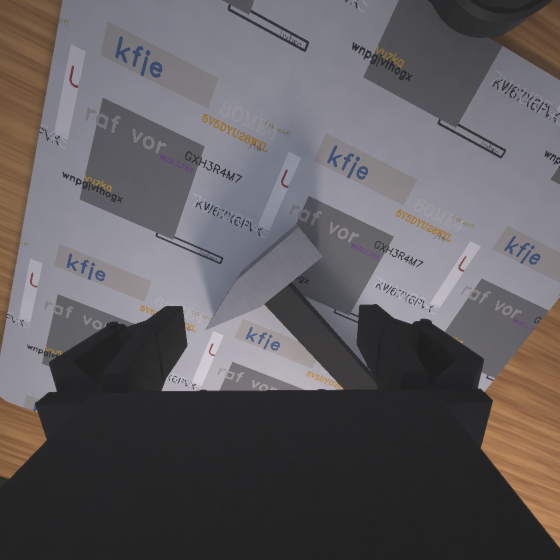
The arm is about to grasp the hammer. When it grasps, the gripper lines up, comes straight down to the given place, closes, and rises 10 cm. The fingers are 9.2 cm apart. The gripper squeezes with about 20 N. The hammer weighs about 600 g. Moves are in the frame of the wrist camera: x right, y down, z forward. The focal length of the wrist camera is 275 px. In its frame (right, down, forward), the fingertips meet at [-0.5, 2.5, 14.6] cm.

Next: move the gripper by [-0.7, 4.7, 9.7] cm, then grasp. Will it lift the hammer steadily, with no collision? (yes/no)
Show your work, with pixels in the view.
Open fingertips: [214, 360] and [318, 359]
Their height above the table: 1.6 cm
Way in: a finger hits the hammer at [319, 363].
Answer: no
